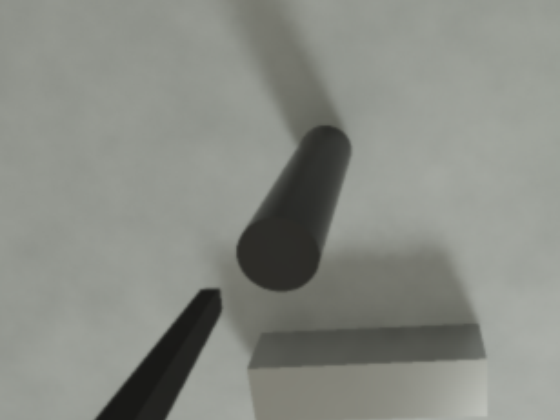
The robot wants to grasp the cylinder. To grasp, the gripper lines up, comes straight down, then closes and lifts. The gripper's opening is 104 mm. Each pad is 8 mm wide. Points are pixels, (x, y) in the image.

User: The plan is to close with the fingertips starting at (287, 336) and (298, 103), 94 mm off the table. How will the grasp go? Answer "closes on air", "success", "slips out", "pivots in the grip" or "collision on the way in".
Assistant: success
